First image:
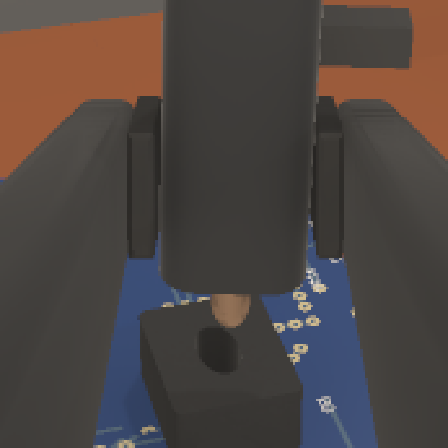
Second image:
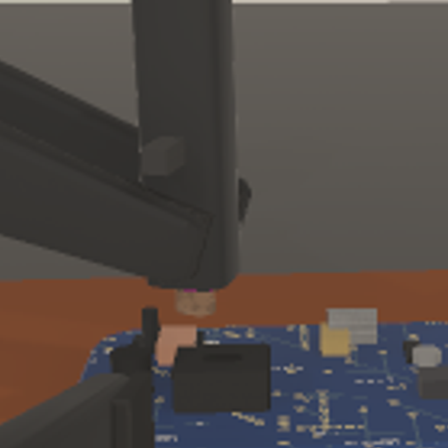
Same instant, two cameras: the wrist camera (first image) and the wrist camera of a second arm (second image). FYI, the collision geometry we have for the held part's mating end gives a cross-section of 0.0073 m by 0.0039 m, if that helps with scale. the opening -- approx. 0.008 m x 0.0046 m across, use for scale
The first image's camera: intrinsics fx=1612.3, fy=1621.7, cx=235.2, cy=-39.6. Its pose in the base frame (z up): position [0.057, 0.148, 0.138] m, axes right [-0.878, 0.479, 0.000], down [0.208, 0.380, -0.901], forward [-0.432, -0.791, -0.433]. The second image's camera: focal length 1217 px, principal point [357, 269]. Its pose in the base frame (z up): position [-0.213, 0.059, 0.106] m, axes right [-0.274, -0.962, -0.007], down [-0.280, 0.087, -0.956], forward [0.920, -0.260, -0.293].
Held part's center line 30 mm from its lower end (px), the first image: [240, 44]
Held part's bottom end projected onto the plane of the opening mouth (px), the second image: [198, 358]
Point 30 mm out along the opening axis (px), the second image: [215, 195]
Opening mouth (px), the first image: [218, 349]
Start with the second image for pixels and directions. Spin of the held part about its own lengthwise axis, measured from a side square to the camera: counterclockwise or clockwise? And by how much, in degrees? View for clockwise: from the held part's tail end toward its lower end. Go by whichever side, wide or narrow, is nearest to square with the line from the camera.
Unclear from this view: somewhere between 36.0 degrees clockwise and 1.0 degrees counterclockwise. I'd look again from closer, or from another side.
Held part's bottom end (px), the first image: [230, 305]
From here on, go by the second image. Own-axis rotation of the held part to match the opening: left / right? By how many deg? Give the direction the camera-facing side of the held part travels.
Right, 16.1 degrees
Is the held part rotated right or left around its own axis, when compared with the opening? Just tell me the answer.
Left
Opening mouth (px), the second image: [221, 357]
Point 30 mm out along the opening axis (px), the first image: [217, 106]
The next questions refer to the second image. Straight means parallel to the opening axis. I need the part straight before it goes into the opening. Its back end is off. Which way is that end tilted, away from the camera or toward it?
Toward the camera.
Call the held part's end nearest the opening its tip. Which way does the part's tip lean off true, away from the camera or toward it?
Away
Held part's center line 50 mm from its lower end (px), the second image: [183, 27]
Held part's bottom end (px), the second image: [195, 311]
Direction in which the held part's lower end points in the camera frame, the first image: [-0.03, 0.91, 0.42]
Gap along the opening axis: 8.9 mm
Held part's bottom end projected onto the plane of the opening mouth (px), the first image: [230, 375]
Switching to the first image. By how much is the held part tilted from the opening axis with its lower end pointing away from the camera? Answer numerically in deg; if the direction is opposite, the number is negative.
-1.0
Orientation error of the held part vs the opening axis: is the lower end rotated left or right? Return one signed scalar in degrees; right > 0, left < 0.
-1.9
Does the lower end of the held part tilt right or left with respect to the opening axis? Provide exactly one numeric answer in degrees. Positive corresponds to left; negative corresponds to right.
1.9
